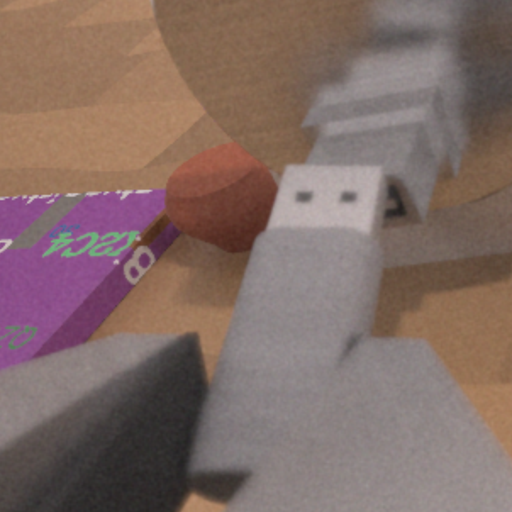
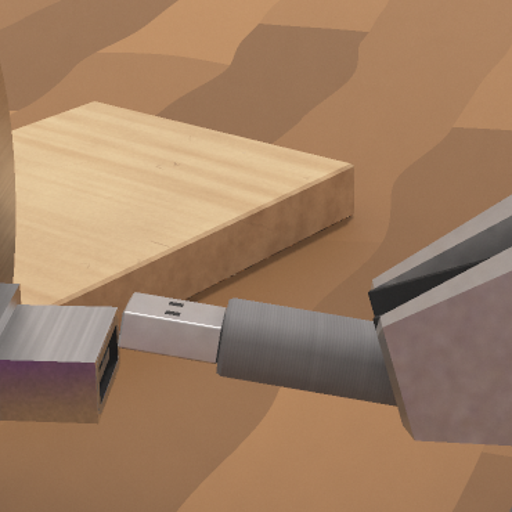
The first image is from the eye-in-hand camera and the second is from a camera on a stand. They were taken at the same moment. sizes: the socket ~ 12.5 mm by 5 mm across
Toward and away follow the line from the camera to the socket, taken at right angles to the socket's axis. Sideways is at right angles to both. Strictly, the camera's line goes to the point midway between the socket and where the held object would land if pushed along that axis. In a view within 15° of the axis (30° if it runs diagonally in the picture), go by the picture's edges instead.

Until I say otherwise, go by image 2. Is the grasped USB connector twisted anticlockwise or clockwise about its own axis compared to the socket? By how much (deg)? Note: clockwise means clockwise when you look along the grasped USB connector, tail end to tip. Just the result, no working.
13 deg clockwise
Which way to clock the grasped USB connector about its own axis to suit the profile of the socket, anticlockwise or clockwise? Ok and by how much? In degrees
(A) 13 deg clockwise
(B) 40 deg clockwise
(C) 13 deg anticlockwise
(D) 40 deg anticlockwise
C
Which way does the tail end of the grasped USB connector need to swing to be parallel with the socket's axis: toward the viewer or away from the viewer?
toward
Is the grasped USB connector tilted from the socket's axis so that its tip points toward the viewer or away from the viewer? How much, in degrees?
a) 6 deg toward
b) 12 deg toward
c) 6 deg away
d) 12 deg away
a
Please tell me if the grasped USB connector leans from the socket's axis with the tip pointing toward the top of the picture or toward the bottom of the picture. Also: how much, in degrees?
8 deg up
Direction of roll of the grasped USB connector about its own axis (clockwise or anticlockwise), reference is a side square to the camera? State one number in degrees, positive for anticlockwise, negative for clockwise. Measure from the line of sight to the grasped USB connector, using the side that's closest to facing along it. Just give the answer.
13
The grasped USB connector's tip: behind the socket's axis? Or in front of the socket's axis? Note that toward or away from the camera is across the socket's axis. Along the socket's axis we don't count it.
in front
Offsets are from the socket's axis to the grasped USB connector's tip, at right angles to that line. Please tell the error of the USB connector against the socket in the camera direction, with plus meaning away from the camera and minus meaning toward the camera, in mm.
-2.4 mm
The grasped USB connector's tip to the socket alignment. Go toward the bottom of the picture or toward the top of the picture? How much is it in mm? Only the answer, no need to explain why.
5.5 mm down
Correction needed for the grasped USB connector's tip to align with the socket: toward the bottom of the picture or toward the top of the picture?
down
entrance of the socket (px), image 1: (357, 206)
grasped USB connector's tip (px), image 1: (337, 178)
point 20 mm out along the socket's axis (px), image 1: (315, 308)
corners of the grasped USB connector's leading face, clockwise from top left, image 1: (285, 163), (383, 165), (388, 192), (294, 190)
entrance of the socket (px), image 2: (108, 363)
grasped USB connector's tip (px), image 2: (125, 318)
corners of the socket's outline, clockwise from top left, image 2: (116, 323), (118, 359), (100, 406), (98, 368)
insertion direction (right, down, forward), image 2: [-0.99, -0.01, 0.12]
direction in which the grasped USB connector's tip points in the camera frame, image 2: [-0.99, -0.16, 0.04]
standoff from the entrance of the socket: 2.4 mm
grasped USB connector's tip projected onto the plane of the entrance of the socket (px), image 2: (106, 318)
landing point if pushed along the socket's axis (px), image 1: (342, 167)
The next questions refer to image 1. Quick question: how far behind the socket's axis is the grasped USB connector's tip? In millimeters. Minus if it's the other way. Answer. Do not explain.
-4.7
